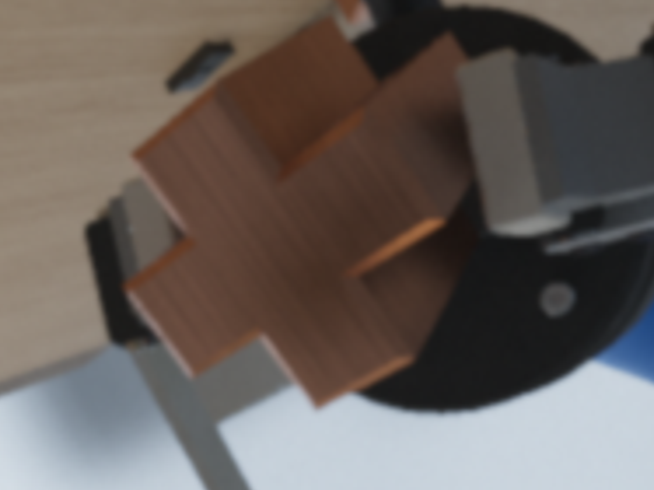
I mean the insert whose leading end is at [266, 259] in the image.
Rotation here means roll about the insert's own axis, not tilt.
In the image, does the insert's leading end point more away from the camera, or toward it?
Toward

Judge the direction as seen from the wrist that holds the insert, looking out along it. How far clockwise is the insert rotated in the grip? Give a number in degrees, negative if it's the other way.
18

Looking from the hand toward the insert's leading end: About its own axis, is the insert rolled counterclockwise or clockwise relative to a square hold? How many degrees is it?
18° clockwise

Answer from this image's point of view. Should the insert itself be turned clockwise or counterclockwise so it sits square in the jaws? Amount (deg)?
18° clockwise
